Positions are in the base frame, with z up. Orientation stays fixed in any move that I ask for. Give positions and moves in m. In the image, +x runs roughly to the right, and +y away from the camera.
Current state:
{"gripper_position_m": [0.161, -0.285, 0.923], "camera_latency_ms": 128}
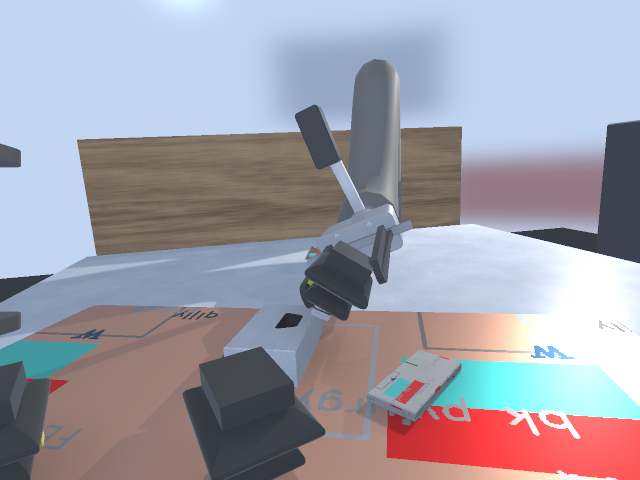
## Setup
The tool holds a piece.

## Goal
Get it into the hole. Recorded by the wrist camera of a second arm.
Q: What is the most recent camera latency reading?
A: 128 ms

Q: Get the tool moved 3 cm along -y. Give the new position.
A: [0.161, -0.315, 0.923]
